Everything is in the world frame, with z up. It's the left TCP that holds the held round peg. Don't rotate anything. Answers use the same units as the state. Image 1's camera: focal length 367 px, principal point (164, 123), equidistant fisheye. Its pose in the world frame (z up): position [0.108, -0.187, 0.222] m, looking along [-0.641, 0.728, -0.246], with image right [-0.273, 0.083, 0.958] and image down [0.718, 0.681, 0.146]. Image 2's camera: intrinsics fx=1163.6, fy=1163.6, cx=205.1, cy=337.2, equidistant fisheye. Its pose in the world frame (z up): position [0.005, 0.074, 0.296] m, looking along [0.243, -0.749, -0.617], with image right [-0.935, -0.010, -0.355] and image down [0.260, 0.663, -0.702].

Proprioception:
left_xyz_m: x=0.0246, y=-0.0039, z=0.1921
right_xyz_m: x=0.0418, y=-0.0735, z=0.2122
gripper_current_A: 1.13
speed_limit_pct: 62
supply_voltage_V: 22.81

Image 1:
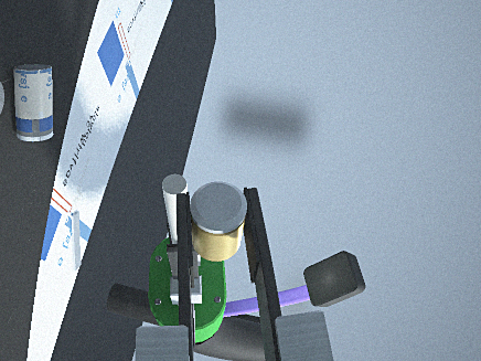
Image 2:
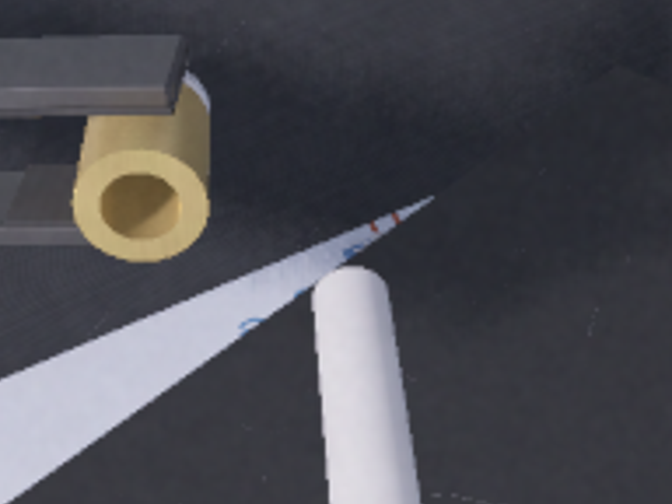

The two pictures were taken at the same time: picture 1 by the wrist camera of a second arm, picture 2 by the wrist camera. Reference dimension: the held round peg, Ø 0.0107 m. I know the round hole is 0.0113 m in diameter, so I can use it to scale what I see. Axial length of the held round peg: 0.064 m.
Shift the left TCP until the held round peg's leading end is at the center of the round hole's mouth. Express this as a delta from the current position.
x=0.0229, y=-0.0027, z=0.0230
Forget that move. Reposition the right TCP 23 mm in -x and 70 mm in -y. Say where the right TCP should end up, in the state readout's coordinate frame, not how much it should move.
x=0.0188, y=-0.1435, z=0.2122
